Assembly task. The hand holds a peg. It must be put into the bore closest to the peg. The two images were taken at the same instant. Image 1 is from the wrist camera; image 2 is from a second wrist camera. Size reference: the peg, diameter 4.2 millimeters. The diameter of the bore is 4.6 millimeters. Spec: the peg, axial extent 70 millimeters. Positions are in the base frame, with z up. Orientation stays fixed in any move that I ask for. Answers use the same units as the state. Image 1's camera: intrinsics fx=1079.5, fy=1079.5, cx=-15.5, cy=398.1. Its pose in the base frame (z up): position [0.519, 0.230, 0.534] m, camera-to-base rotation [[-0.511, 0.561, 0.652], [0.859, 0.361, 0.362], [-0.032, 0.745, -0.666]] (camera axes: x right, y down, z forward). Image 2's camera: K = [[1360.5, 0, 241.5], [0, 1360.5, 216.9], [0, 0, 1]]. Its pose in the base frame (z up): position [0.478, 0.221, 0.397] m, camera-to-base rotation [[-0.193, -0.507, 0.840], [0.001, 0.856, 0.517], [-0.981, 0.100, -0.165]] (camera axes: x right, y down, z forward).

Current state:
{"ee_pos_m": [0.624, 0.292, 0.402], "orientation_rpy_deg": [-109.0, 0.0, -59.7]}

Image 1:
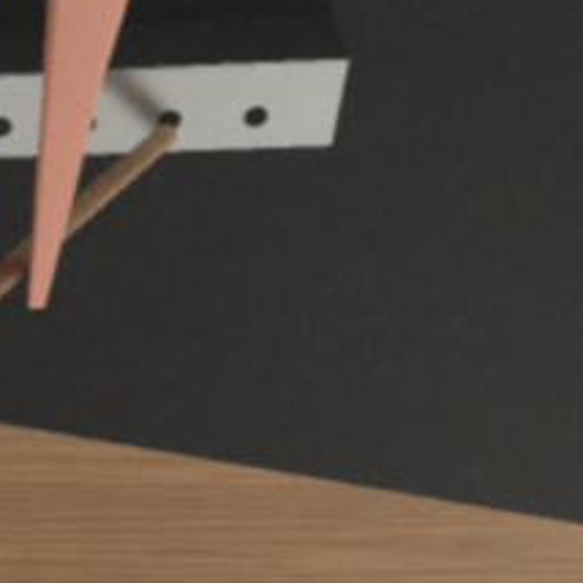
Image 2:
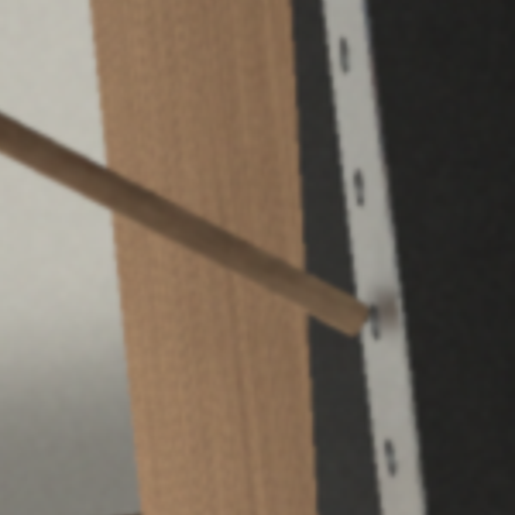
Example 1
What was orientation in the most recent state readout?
[-109.0, 0.0, -59.7]
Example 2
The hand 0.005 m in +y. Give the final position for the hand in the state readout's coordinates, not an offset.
[0.624, 0.297, 0.402]
